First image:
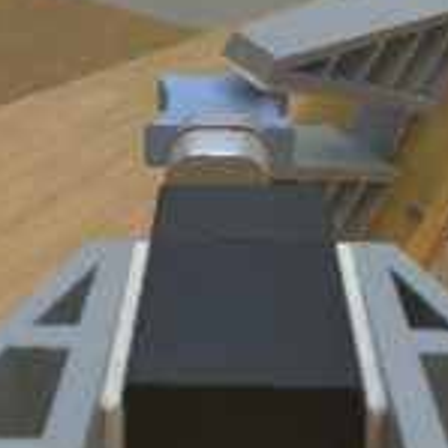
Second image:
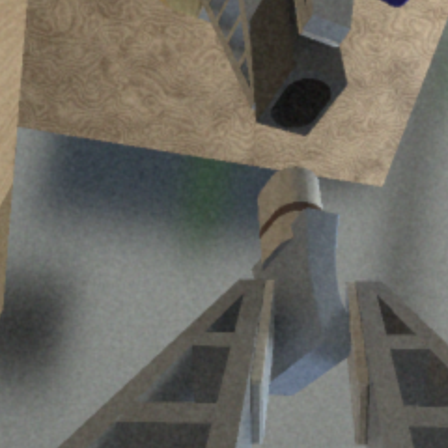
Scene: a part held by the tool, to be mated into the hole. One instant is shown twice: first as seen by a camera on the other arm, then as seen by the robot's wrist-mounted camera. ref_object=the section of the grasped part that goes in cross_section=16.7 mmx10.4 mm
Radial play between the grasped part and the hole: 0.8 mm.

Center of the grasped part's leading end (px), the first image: (217, 183)
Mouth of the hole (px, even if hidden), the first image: (242, 235)
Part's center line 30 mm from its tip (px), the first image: (222, 112)
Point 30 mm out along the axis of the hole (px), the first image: (241, 143)
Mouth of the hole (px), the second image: (300, 104)
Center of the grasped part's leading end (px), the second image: (287, 187)
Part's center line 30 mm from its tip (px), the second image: (300, 320)
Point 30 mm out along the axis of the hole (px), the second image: (314, 207)
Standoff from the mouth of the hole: 23.4 mm
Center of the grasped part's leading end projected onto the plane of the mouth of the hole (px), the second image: (279, 109)
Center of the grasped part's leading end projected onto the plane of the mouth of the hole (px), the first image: (213, 262)
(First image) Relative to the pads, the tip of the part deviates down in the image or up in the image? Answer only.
Down
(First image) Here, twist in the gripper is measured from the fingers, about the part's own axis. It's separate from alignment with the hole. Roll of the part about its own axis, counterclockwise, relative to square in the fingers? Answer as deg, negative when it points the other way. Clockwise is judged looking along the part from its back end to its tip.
-28
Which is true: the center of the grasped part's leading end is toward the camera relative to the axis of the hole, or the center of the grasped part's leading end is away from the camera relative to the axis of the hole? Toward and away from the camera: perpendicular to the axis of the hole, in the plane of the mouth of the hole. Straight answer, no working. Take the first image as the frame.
Away
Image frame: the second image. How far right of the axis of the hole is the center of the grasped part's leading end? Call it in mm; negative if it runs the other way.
-5.4
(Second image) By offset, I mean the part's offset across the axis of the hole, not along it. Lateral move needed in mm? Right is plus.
5.4 mm
